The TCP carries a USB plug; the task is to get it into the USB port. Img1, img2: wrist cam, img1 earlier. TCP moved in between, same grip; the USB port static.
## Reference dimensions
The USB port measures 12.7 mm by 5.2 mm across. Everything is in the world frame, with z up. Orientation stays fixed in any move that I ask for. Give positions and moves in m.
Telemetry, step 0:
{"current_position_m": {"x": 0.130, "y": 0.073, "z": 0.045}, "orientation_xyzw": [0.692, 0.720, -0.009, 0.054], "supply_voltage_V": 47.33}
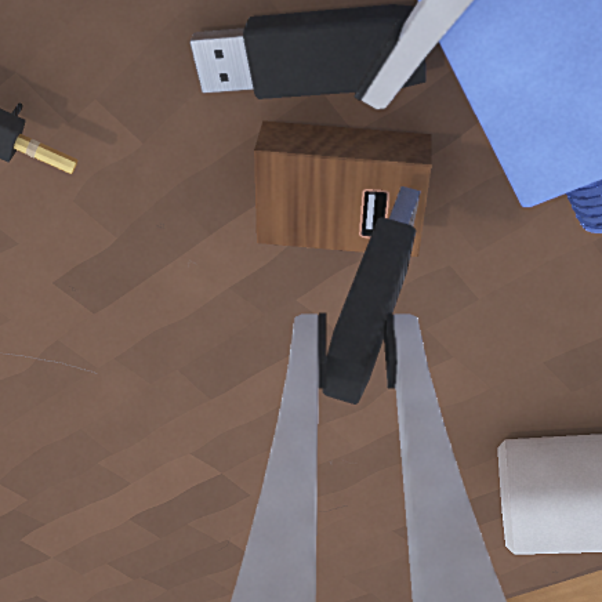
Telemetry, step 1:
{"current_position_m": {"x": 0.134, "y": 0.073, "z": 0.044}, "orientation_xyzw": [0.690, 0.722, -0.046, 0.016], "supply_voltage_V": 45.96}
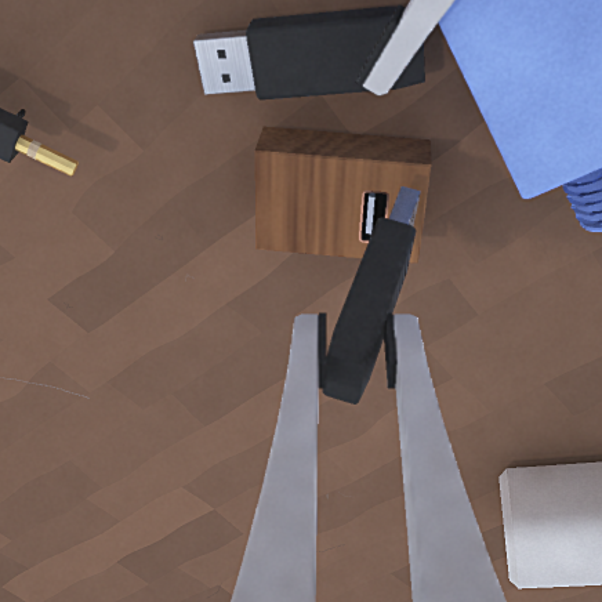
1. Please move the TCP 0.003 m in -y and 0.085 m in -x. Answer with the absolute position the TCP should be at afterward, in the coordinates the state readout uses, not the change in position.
{"x": 0.049, "y": 0.070, "z": 0.044}

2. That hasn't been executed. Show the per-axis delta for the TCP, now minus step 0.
{"x": 0.004, "y": 0.000, "z": -0.001}
